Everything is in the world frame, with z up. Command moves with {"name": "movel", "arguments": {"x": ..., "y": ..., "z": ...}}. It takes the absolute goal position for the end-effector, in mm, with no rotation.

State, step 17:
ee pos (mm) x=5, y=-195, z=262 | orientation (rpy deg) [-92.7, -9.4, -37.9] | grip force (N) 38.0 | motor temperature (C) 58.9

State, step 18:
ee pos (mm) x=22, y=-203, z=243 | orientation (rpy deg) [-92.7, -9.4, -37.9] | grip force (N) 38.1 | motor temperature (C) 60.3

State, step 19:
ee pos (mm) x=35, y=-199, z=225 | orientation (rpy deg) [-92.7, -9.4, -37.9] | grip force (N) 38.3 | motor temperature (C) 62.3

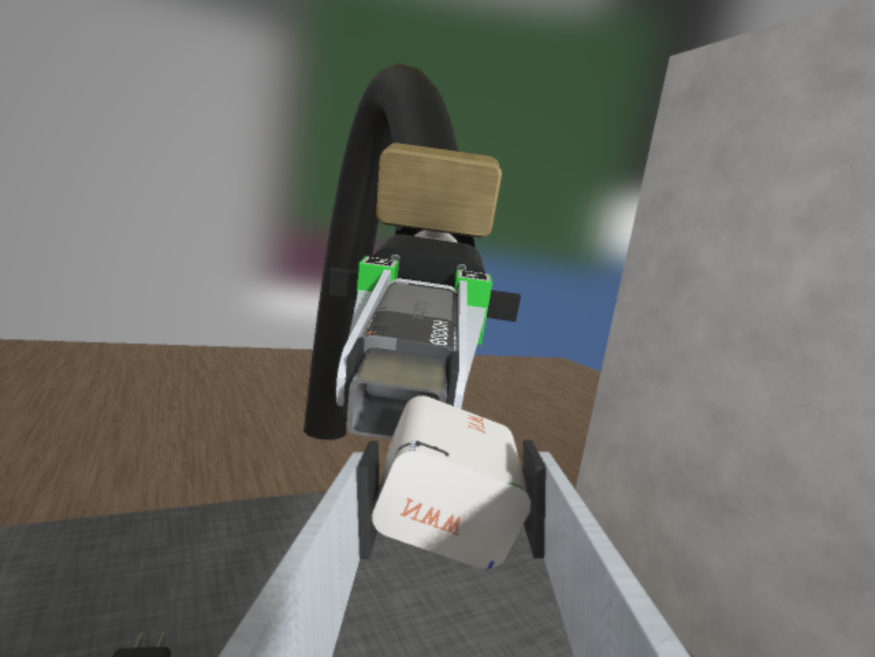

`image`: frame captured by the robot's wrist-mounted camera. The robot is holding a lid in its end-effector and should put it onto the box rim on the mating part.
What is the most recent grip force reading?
38.3 N
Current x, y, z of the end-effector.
x=35, y=-199, z=225
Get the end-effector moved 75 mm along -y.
{"name": "movel", "arguments": {"x": 35, "y": -274, "z": 225}}
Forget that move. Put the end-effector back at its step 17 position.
{"name": "movel", "arguments": {"x": 5, "y": -195, "z": 262}}
